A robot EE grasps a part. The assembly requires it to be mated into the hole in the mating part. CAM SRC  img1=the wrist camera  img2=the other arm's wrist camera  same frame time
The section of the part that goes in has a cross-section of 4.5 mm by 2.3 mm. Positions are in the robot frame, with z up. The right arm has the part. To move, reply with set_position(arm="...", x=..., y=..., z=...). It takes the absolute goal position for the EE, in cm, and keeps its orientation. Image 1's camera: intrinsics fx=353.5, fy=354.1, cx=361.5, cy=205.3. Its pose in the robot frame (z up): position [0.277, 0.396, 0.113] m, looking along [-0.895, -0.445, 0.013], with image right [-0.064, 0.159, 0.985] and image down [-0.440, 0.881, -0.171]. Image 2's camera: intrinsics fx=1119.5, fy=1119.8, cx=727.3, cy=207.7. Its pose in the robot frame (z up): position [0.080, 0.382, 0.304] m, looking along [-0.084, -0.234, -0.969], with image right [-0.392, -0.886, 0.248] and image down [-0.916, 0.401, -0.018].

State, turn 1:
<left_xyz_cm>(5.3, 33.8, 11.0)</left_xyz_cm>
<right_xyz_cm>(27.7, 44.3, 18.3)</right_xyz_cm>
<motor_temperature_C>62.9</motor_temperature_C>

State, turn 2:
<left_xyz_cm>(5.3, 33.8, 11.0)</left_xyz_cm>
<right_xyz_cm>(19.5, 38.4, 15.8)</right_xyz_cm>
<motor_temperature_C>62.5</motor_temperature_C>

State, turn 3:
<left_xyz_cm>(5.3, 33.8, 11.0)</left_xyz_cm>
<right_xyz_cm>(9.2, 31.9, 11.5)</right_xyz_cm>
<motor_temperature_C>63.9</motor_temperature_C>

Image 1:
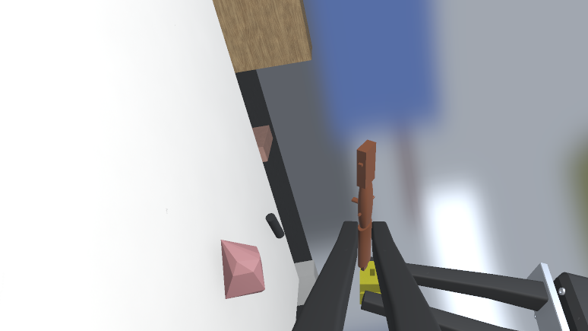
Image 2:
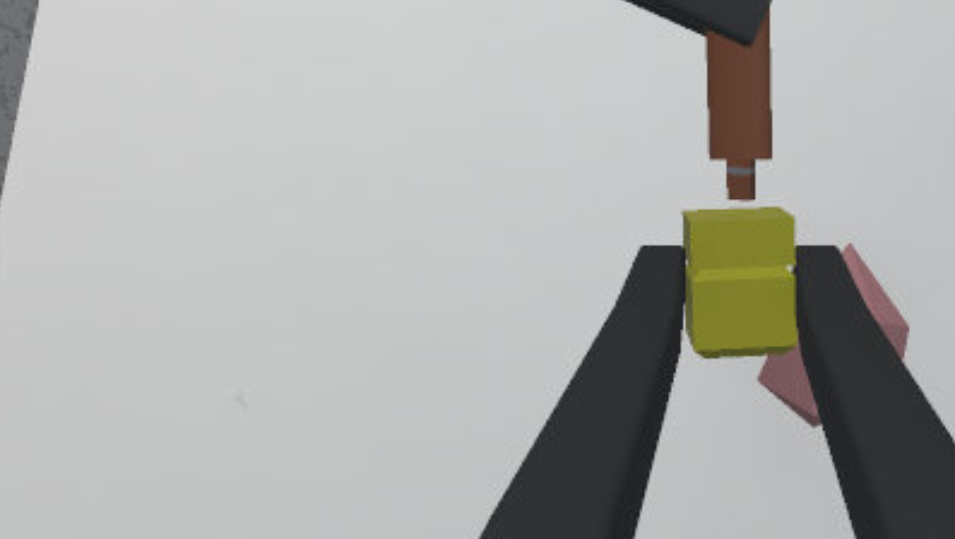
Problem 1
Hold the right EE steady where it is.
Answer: set_position(arm="right", x=9.2, y=31.9, z=11.5)
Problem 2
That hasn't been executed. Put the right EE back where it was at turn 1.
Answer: set_position(arm="right", x=27.7, y=44.3, z=18.3)
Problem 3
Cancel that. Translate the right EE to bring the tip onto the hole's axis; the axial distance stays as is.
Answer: set_position(arm="right", x=9.2, y=32.1, z=12.0)
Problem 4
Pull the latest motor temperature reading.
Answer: 63.9 C
